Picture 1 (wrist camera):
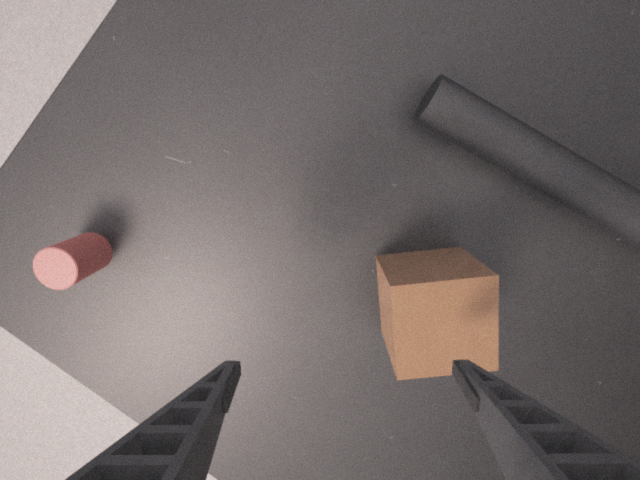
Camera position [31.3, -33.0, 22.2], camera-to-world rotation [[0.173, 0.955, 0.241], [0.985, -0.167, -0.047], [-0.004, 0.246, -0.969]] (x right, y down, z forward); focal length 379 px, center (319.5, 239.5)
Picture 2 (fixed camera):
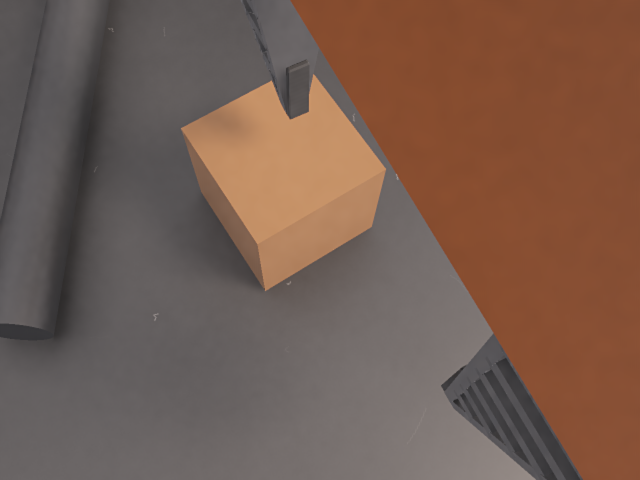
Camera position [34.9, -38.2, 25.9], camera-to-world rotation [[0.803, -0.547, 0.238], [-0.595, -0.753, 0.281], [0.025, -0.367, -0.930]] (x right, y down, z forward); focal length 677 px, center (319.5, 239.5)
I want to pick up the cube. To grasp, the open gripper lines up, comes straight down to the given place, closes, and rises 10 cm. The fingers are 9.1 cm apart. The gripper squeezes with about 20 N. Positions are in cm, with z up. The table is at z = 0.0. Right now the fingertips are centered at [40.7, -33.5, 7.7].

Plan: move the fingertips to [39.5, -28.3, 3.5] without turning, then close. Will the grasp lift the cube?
Yes

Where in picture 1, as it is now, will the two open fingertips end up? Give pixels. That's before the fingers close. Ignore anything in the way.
[350, 287] and [523, 286]
